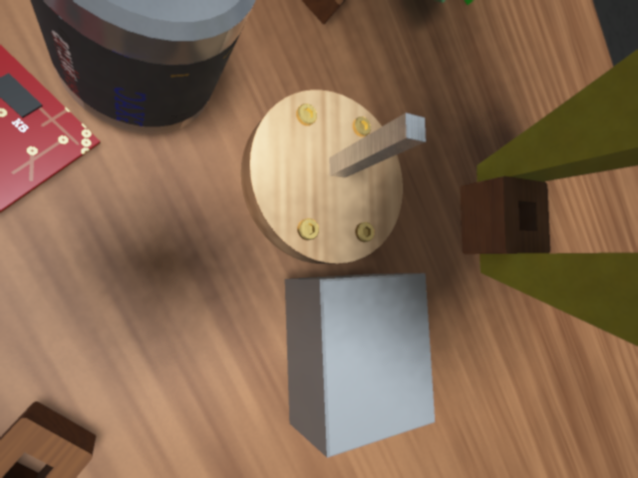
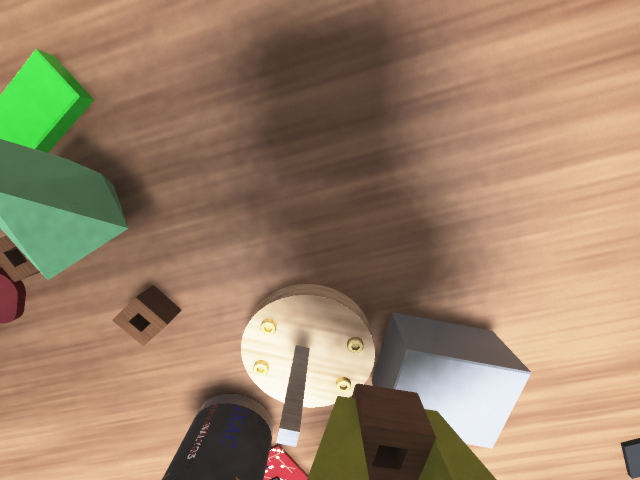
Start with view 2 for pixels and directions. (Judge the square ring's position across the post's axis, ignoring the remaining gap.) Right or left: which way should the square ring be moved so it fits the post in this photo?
left
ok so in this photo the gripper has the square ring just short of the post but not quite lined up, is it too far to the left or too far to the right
too far to the right
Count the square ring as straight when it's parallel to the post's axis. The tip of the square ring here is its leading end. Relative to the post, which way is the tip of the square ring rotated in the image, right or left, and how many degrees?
Left, 2.5 degrees
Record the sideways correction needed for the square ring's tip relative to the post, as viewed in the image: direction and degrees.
Right, 2.5°
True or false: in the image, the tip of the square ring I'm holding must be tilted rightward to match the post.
True
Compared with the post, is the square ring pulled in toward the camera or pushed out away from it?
Pulled in
